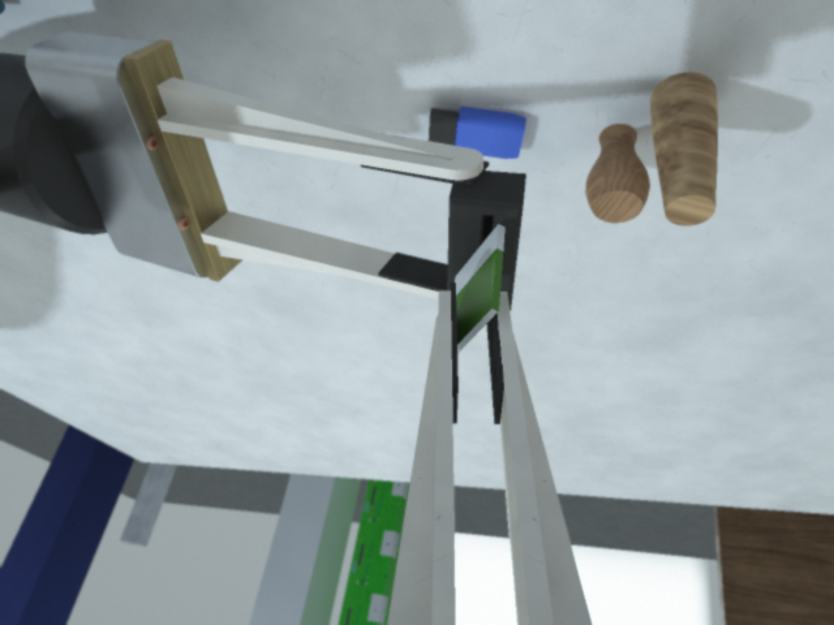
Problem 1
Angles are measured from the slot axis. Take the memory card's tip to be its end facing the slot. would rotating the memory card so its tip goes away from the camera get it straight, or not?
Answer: yes

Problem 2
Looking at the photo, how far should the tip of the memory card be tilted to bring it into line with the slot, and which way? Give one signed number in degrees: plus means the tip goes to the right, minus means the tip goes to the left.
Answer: 2°

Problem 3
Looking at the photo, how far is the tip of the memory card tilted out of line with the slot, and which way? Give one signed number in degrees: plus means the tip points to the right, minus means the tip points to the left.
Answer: -2°

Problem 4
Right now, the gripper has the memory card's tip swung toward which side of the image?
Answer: Left

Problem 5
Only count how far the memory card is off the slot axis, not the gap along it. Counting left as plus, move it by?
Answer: -2 mm

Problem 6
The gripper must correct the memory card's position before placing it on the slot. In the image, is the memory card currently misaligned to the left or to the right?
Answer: To the left

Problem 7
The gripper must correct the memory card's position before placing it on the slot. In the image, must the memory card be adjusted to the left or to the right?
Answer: To the right

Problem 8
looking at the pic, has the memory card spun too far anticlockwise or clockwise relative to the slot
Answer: clockwise

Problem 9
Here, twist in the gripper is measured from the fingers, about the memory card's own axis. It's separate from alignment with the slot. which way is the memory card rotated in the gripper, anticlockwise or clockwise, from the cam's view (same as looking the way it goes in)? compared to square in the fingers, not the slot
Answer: clockwise

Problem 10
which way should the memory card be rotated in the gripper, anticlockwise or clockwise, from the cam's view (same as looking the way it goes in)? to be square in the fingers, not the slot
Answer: anticlockwise

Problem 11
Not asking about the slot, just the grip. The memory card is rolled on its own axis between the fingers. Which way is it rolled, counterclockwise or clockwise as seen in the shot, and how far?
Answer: Clockwise, 28°
